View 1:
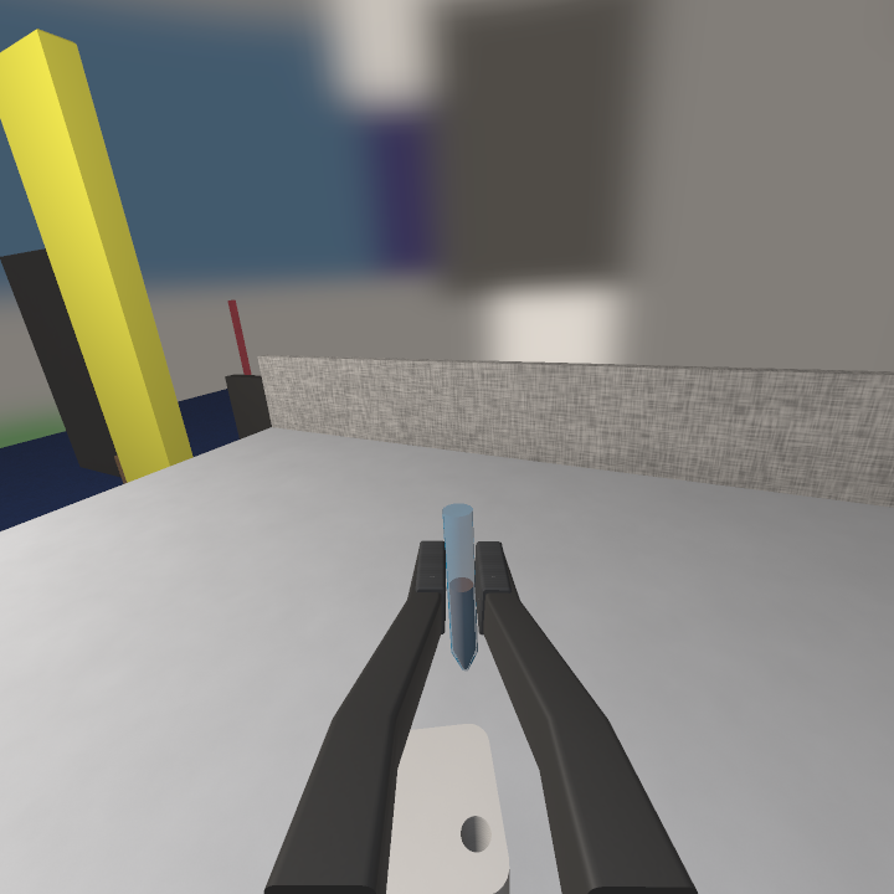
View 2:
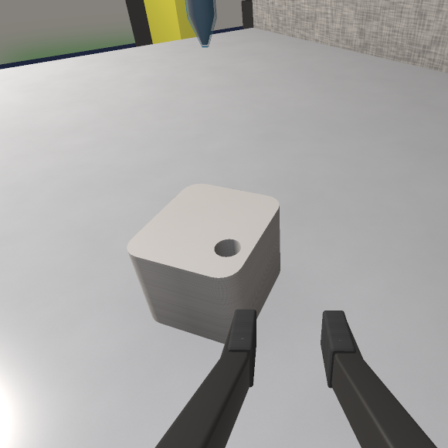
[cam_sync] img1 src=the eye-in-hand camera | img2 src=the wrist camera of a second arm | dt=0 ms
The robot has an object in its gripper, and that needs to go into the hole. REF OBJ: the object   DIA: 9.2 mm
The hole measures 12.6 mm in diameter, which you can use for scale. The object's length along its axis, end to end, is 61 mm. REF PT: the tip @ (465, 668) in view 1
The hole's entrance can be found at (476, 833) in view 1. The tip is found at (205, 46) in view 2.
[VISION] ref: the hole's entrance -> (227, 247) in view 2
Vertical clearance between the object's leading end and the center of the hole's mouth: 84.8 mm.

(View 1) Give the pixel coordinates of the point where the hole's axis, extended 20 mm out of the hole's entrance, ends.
(474, 801)
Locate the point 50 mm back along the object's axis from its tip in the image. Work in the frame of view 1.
(459, 542)
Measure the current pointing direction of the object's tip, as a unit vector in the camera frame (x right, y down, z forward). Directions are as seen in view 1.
[0.05, 0.95, 0.31]
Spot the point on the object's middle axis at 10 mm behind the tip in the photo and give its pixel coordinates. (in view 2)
(201, 11)
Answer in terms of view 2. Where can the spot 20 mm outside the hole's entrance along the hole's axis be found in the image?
(222, 213)
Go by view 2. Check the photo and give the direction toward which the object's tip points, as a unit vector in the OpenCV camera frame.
[0.00, 0.80, 0.60]
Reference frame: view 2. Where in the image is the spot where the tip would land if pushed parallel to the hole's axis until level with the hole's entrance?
(230, 242)
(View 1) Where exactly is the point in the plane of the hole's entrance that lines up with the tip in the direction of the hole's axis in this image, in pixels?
(473, 822)
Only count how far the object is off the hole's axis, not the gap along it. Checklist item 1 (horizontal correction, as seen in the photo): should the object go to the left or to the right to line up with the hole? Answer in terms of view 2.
Left
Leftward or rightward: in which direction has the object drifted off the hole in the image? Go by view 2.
Rightward
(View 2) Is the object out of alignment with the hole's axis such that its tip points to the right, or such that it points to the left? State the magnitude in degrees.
left, 1.5 degrees
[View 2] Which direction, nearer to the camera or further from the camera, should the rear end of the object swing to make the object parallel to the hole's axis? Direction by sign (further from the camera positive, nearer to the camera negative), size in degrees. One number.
-1.9
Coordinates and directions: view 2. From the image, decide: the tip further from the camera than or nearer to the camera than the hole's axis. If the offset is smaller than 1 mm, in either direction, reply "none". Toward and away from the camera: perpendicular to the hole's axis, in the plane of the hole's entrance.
further
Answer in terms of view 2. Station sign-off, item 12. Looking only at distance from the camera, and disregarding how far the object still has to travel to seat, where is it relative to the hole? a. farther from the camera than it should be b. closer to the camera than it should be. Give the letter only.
a
